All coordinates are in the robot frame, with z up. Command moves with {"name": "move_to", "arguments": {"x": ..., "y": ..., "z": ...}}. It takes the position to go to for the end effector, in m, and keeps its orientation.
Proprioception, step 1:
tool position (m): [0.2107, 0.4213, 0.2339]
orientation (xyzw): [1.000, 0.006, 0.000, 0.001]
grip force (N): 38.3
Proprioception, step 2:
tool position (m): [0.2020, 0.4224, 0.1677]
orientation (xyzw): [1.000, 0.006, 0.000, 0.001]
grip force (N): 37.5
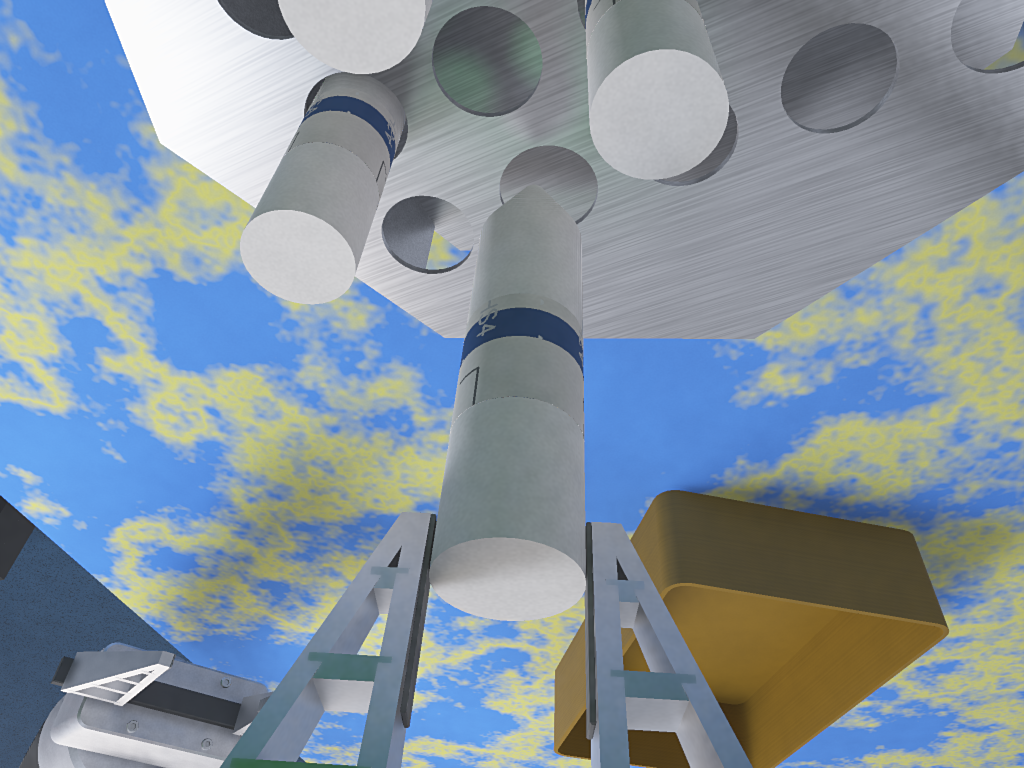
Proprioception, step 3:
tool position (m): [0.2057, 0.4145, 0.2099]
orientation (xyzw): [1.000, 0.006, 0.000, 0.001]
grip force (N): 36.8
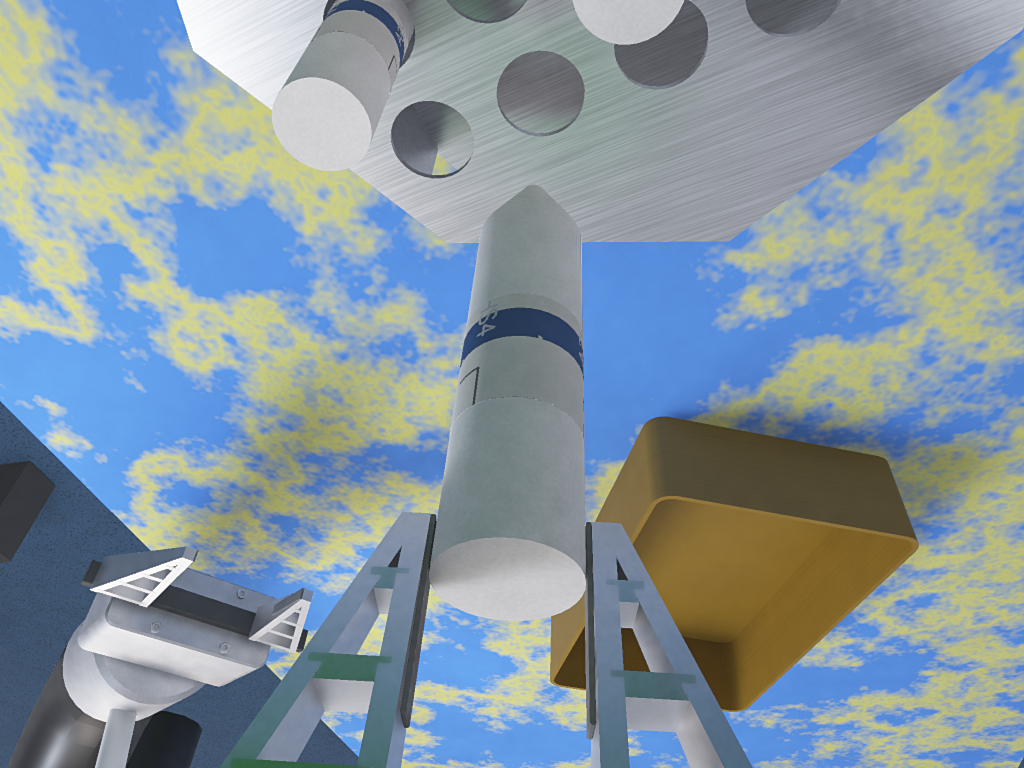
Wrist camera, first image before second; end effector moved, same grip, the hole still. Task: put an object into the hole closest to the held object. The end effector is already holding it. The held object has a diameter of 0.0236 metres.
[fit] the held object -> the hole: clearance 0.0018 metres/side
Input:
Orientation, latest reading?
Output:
[1.000, 0.006, 0.000, 0.001]
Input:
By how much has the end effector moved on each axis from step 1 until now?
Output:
[-0.0050, -0.0068, -0.0240]
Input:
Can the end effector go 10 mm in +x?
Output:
{"name": "move_to", "arguments": {"x": 0.2157, "y": 0.4145, "z": 0.2099}}
